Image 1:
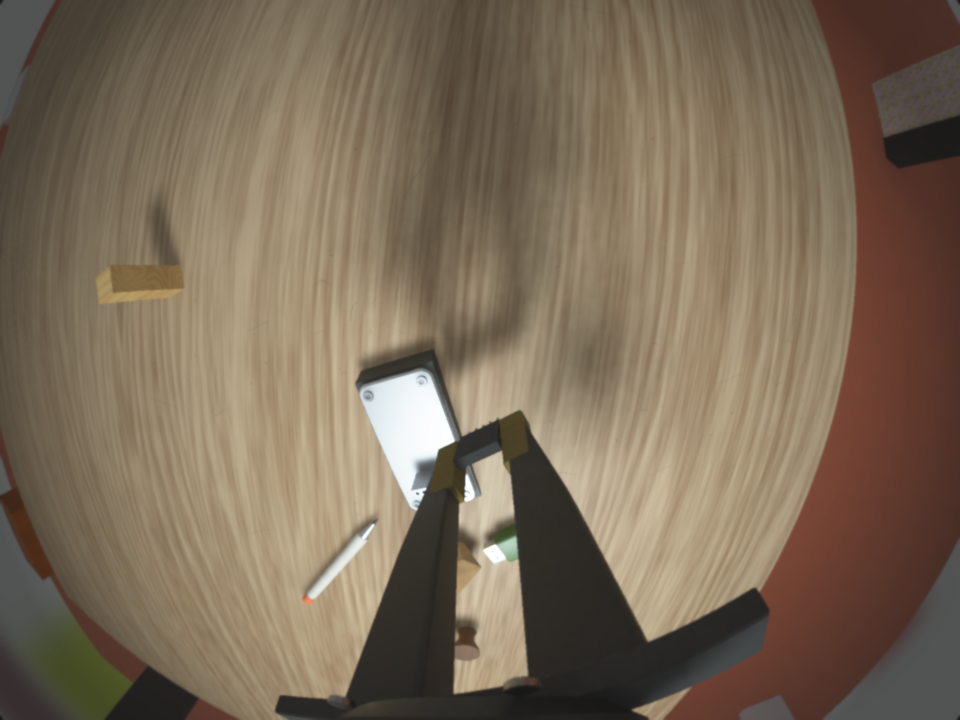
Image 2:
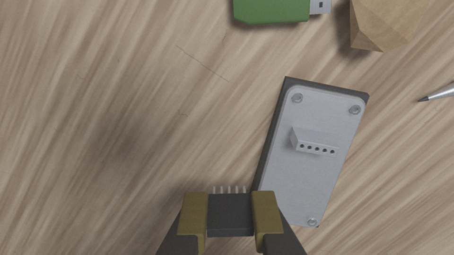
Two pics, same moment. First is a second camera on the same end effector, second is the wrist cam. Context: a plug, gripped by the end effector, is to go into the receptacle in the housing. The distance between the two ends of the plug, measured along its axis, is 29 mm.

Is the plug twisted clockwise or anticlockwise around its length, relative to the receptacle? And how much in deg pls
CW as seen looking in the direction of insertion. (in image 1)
13° anticlockwise
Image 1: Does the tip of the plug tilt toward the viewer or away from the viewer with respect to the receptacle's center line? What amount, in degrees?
3° away
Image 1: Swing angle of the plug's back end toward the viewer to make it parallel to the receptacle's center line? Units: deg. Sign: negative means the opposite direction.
-3
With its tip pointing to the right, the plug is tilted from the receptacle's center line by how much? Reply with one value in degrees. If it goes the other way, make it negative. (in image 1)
5
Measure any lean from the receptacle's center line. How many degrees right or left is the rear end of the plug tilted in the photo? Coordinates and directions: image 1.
5° left.
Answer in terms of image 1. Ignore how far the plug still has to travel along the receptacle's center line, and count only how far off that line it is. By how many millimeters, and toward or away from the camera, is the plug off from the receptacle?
39 mm toward the camera.
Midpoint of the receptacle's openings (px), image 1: (430, 491)
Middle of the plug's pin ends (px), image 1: (483, 425)
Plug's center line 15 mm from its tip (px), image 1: (480, 440)
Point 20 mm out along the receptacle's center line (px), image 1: (425, 517)
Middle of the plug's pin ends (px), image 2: (228, 187)
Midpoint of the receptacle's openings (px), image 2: (317, 149)
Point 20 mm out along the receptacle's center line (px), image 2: (329, 172)
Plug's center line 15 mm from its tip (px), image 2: (229, 209)
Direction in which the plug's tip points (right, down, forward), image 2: [-0.02, -0.48, 0.88]
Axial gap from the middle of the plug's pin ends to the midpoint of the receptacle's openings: 0 mm
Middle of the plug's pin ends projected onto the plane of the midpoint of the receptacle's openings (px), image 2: (228, 186)
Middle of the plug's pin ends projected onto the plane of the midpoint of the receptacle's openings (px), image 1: (483, 425)
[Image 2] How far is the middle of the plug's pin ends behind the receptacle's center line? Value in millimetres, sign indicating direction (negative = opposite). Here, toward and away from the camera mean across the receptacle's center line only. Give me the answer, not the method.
10
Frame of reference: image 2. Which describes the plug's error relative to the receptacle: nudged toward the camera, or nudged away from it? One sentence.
It's nudged away from the camera.
